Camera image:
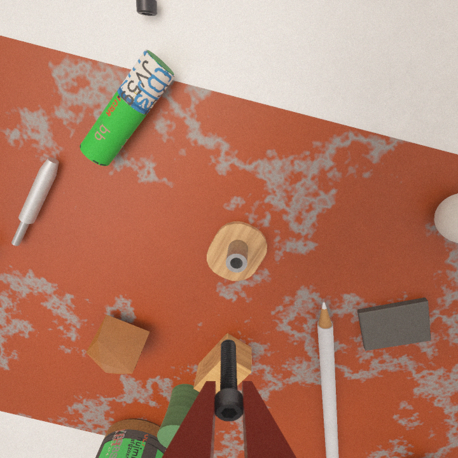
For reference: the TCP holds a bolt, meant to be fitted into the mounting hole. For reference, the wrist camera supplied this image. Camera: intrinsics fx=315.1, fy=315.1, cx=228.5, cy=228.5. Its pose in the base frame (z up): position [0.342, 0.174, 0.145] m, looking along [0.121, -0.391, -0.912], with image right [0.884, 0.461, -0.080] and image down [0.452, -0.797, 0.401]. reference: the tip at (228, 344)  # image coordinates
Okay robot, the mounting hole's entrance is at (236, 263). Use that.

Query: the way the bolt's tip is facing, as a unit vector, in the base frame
[-0.09, -0.03, -1.00]
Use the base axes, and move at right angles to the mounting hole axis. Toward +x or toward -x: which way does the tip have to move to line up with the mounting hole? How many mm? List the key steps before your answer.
Move to the right ≈ -0.5 mm, along [0.92, 0.38, 0.00]
Move further from the camera ≈ -3.5 mm, along [0.38, -0.92, 0.00]
x: -0.5 × 0.92 + -3.5 × 0.38 = -1.8 mm
So: 1.8 mm -x
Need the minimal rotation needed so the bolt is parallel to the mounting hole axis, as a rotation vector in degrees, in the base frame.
[2, -5, 0]
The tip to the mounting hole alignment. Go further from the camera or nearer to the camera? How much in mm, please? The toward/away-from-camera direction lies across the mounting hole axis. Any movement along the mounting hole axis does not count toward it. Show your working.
Tip at (228, 344), mounting hole at (236, 263)
Gap along the axis ≈ 47.5 mm
Pushed straight in, it lands at (236, 269)
Its miss has a component of 6.6 px further from the camera
Scale that way ≈ 1.86 px/mm
Offset = 6.6 / 1.86 = 3.5 mm
So: 3.5 mm nearer
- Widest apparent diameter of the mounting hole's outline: 13 px
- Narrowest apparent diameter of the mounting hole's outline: 11 px
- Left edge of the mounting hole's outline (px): (230, 262)
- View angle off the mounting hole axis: 30°
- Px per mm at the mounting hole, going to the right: 2.2
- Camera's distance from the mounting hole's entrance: 14.7 cm
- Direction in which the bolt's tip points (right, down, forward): [-0.01, -0.42, 0.91]
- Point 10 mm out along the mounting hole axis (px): (235, 274)
